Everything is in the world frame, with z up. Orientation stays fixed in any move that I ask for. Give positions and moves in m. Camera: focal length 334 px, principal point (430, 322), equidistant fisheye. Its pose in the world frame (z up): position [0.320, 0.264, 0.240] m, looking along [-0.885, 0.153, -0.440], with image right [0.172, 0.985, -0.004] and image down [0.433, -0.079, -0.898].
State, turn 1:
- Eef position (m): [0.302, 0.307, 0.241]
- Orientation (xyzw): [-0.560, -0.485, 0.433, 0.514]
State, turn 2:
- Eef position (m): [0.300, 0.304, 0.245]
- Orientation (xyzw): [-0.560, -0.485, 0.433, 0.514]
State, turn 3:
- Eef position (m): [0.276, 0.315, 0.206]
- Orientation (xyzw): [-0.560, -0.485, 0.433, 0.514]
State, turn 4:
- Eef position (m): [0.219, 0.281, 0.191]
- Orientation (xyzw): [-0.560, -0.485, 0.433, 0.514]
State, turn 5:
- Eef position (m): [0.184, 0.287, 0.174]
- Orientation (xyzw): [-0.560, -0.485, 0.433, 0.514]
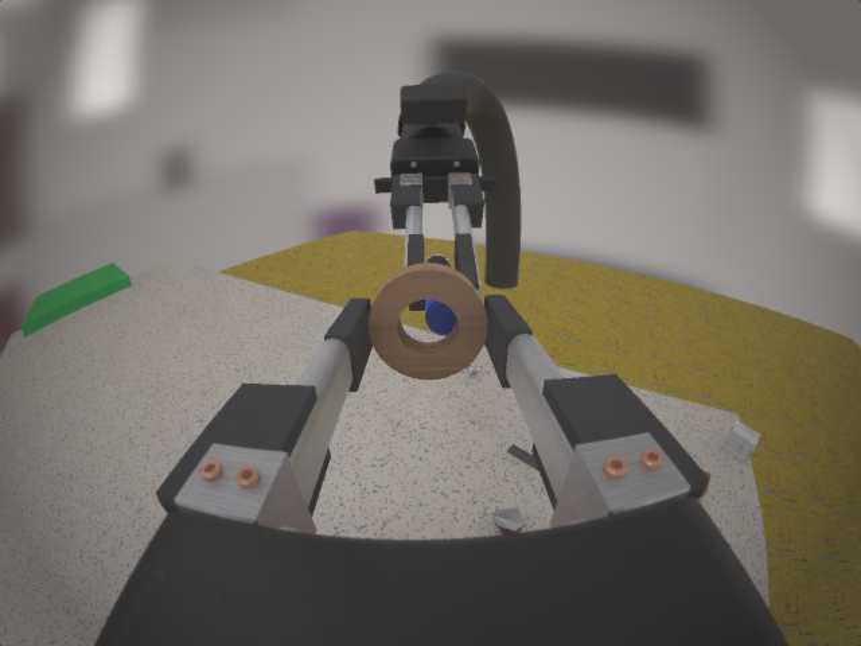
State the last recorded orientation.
[-0.560, -0.485, 0.433, 0.514]
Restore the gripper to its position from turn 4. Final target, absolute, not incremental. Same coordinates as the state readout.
[0.219, 0.281, 0.191]
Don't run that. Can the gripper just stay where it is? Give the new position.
[0.184, 0.287, 0.174]
